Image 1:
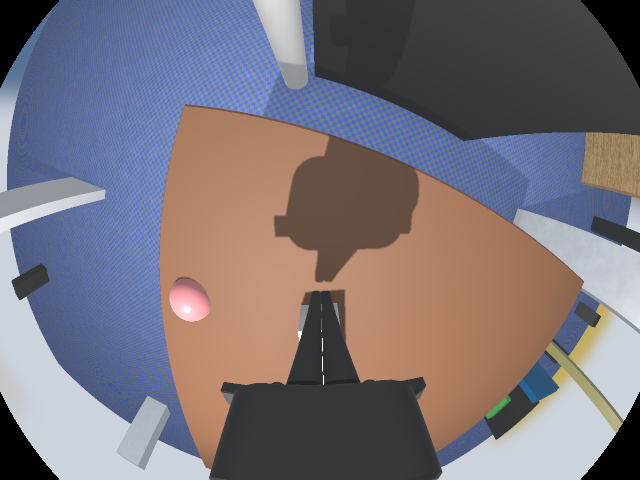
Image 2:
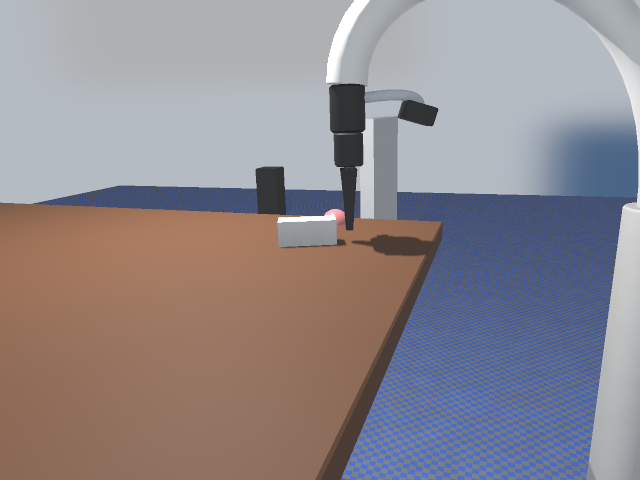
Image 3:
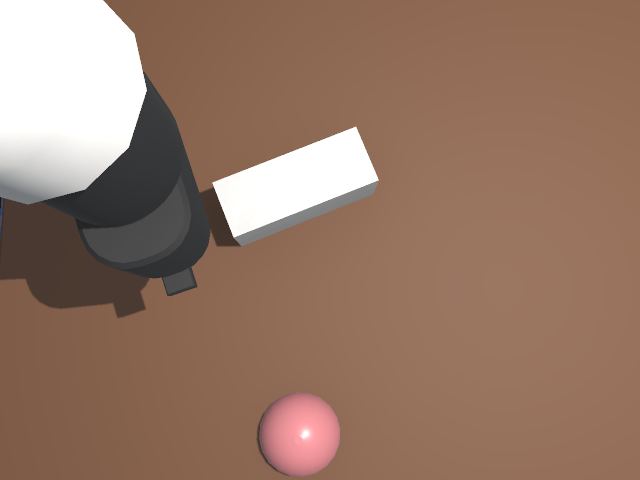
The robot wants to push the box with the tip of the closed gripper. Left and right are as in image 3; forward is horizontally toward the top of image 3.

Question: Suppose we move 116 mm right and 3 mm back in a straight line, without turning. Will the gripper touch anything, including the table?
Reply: Yes
